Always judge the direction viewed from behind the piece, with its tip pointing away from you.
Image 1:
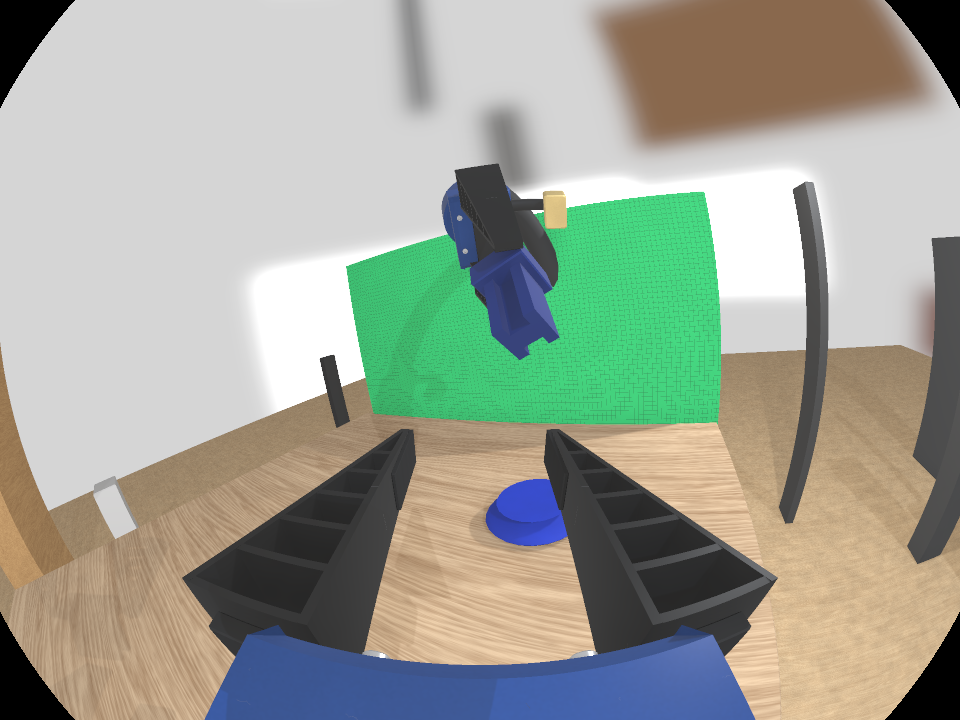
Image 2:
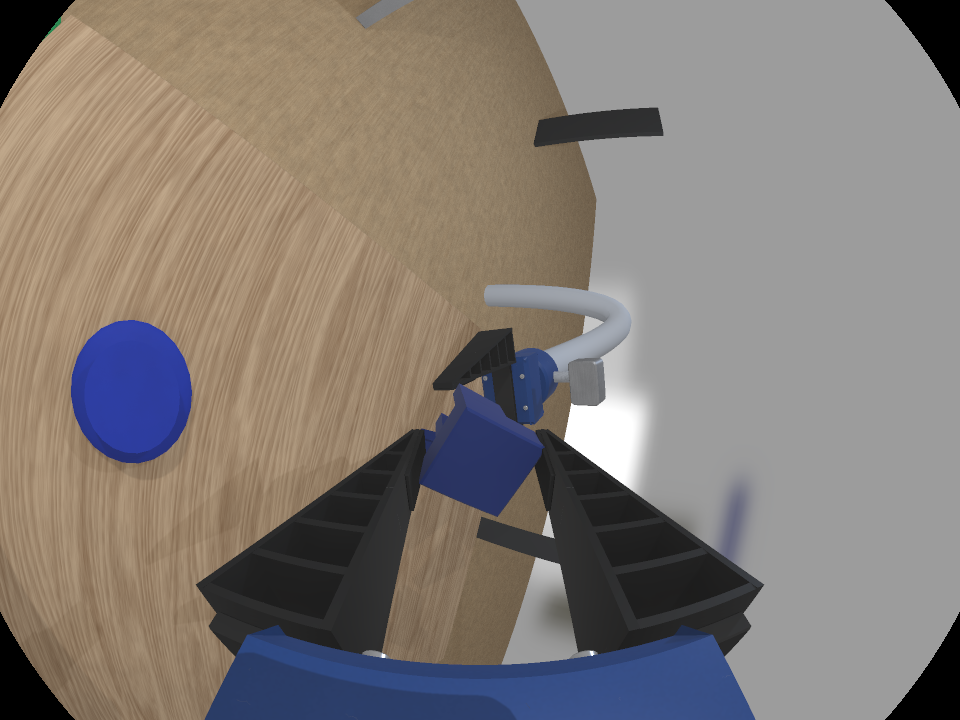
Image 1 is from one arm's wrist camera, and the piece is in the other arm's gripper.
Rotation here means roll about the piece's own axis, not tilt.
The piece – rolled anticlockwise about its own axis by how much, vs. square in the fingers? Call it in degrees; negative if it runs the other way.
-31
